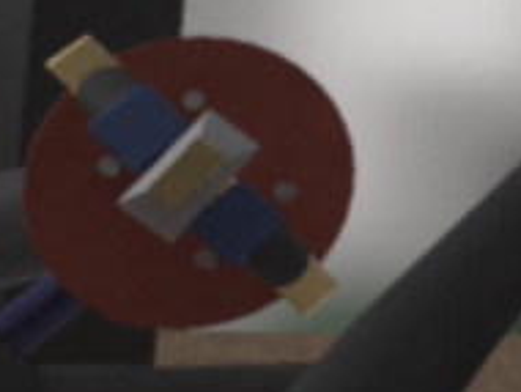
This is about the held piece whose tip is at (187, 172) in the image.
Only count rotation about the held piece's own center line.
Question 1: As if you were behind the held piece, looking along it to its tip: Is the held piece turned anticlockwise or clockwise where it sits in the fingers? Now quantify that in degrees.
8 degrees clockwise

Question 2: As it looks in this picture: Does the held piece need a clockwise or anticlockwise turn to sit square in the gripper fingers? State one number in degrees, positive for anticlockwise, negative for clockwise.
-8
